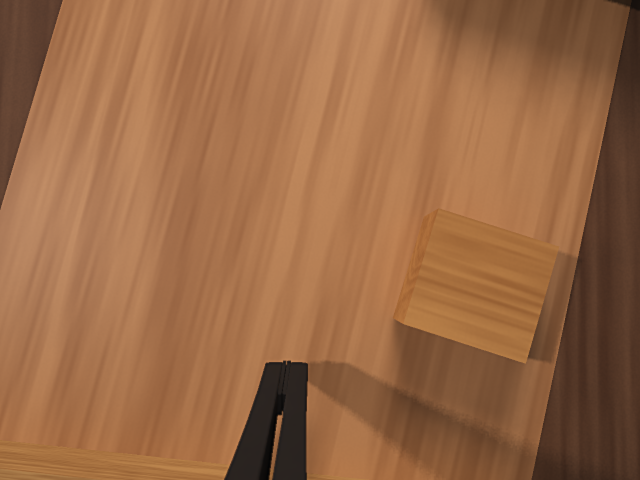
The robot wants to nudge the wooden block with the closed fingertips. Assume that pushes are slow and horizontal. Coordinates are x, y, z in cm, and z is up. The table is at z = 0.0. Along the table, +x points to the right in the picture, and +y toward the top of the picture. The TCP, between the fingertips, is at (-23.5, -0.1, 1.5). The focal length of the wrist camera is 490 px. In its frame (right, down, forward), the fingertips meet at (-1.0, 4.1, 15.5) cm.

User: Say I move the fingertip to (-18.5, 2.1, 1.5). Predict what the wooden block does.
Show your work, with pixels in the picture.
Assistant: The push goes from (287, 370) to (445, 300).
In the picture, it goes mostly right.
The center of mass is at (470, 284). Projected to the push's height, it's at (475, 284).
The push's line passes through the center of mass.
Pushing right, through the center of mass, slides it with almost no turn.
Answer: It slides along with almost no turn.

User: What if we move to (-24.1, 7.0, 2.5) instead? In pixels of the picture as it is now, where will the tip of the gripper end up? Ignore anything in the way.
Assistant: (267, 140)

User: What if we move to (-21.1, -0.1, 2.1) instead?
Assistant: (365, 373)

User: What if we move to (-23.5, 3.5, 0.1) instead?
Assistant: (290, 257)

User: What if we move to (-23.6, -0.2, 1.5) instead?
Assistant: (285, 371)
